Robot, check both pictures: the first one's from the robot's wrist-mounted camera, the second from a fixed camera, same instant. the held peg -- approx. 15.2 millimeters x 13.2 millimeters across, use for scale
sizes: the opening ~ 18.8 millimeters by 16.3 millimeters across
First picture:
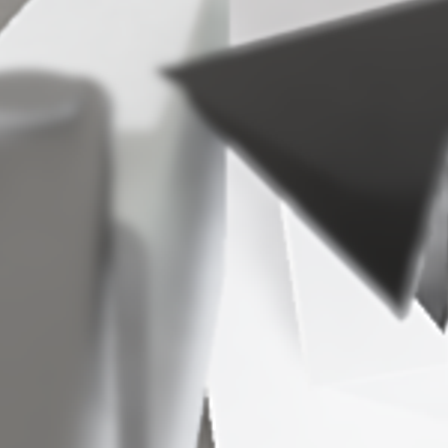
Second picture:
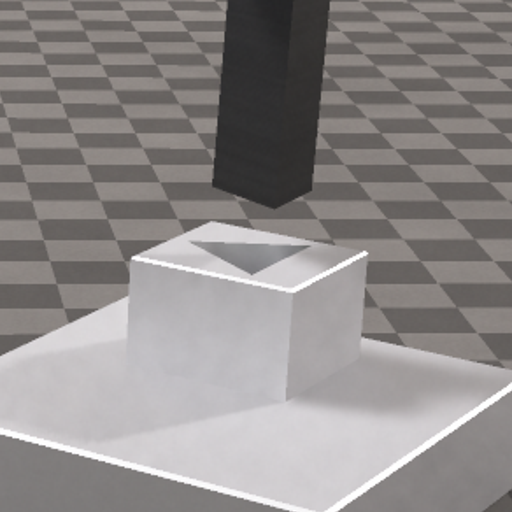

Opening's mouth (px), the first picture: (423, 209)
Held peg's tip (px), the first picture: (381, 210)
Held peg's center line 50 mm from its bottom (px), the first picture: (360, 154)
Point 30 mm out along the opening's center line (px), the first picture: (446, 181)
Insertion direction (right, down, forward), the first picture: [-0.05, 0.19, 0.98]
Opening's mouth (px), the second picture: (249, 253)
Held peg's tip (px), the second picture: (265, 195)
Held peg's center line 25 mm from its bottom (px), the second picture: (280, 28)
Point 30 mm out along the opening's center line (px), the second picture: (262, 55)
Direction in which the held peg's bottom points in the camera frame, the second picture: [-0.04, 0.94, 0.33]
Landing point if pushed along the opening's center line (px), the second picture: (262, 247)
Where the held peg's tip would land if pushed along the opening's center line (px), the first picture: (379, 216)

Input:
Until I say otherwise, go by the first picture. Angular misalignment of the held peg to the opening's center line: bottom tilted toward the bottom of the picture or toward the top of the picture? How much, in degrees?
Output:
0°

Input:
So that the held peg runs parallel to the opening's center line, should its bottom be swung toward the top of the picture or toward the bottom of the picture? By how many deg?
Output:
0°

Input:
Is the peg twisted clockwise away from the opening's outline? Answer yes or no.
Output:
No

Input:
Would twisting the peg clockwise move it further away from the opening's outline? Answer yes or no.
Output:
No

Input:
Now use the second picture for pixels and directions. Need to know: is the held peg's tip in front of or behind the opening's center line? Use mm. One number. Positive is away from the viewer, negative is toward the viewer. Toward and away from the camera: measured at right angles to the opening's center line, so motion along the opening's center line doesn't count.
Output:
3.4

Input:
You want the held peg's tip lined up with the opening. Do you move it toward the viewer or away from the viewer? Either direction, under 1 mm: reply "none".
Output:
Toward
